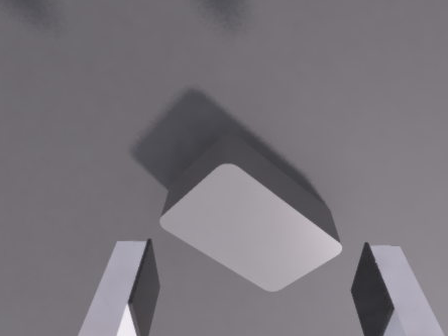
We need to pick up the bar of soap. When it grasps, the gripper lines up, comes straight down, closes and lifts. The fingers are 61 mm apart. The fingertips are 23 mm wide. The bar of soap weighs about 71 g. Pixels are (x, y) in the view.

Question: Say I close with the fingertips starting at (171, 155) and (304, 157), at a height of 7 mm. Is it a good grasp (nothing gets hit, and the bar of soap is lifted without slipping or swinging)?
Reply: No
